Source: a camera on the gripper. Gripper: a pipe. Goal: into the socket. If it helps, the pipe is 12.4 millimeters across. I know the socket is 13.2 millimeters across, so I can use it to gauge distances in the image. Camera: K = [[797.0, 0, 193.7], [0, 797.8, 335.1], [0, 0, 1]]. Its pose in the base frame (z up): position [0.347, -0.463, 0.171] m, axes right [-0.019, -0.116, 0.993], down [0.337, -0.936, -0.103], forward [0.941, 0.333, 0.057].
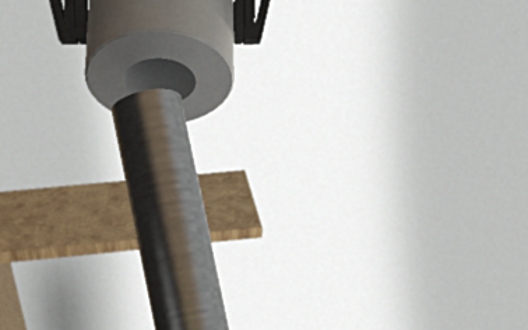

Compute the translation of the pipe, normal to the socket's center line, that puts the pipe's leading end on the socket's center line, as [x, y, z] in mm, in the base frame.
[4.3, -0.2, 2.1]

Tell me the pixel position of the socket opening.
[159, 82]

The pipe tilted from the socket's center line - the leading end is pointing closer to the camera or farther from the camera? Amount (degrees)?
13° closer

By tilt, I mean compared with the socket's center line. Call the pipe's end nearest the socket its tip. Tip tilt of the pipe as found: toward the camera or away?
As found, the tip is tilted 13° toward the camera.

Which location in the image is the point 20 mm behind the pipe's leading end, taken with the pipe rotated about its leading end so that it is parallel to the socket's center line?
[143, 207]

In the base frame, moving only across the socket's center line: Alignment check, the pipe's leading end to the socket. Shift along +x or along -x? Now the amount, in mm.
4.3 mm +x

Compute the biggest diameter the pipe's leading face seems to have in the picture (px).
71

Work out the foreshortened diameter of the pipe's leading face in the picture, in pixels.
28

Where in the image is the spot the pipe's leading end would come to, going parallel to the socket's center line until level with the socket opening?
[147, 66]

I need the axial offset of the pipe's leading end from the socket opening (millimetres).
8.0

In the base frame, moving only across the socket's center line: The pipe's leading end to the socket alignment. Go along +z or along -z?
+z

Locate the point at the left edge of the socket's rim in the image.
[123, 80]

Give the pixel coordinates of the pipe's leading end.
[146, 104]

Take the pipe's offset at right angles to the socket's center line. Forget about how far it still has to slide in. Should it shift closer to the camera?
No

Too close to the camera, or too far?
Too close.

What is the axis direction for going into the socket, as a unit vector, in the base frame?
[0.00, 0.99, 0.12]

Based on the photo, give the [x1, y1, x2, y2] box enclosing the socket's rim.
[123, 58, 195, 104]

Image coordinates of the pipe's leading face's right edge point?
[181, 98]

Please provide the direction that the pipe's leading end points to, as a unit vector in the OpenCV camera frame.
[-0.20, -0.98, 0.09]

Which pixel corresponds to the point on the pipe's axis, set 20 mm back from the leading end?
[168, 215]

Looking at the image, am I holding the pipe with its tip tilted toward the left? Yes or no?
Yes
